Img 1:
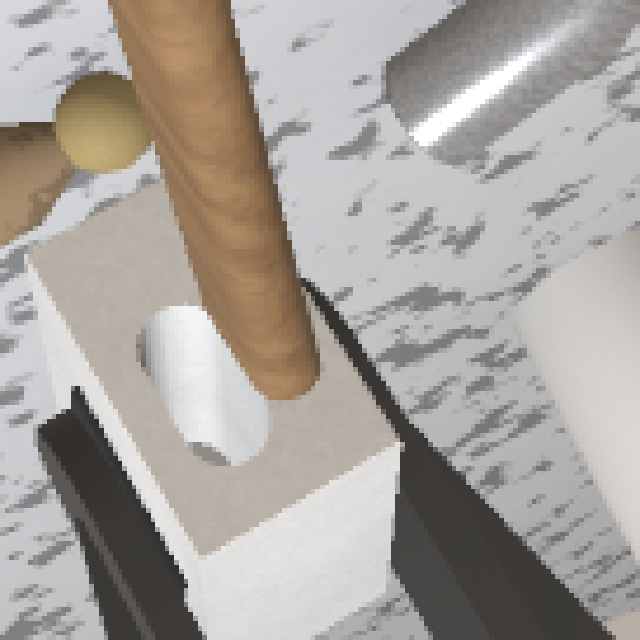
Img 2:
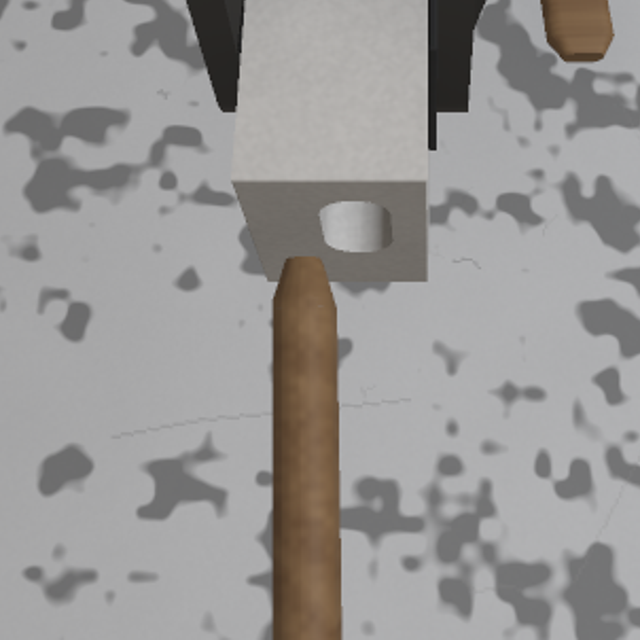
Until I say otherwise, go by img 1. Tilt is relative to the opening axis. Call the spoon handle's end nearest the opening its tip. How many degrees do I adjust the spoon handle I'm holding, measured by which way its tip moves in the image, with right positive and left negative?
-7°

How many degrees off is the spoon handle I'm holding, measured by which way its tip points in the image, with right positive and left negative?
7°

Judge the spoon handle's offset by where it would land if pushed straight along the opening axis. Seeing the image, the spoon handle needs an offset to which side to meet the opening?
The left

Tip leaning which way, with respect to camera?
Toward the camera.
